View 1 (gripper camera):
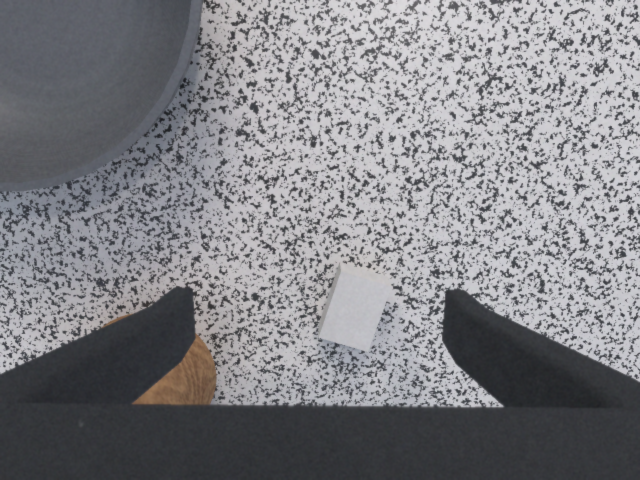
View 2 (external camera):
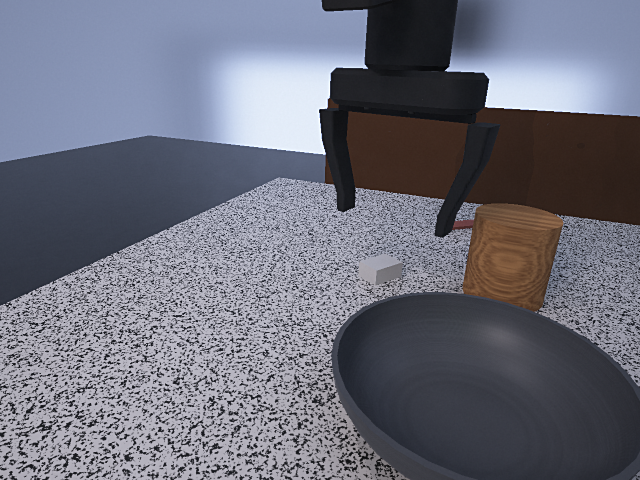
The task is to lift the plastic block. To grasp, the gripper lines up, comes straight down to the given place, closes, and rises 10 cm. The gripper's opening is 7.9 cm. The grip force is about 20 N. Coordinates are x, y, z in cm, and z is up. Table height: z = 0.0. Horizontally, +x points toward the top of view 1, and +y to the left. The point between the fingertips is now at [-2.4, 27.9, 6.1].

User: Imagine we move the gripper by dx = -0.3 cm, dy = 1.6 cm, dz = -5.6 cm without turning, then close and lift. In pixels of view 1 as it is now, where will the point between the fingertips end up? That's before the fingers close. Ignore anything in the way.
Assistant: [283, 272]

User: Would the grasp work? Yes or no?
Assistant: No

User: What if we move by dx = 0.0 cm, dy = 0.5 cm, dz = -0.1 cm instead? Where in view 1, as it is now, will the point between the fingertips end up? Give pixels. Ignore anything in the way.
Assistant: [303, 314]

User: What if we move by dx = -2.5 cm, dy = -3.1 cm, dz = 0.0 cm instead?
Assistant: [414, 386]

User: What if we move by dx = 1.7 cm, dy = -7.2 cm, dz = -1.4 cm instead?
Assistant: [532, 251]

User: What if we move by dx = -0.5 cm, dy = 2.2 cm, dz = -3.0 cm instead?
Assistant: [260, 297]

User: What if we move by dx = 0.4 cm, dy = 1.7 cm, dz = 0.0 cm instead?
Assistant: [266, 303]

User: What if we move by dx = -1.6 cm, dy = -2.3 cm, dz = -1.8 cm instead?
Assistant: [382, 337]

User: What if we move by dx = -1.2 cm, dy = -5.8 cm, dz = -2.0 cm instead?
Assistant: [479, 325]
